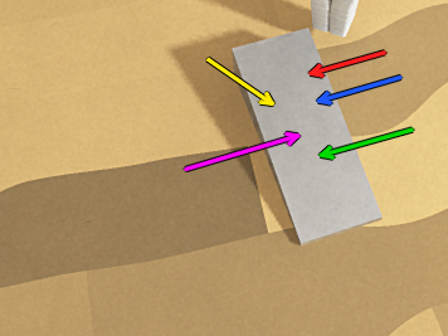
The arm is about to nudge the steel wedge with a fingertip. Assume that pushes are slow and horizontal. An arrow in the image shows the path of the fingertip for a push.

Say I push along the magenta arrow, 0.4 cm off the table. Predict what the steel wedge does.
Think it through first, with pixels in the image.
The push goes from [186, 169] to [297, 135].
In the image, it goes mostly right.
The center of mass is at [295, 114].
The push's line passes below the center of mass.
Pushing right, below the center of mass, turns it counterclockwise.
Answer: It slides, and turns counterclockwise by about 30° (seen from above).
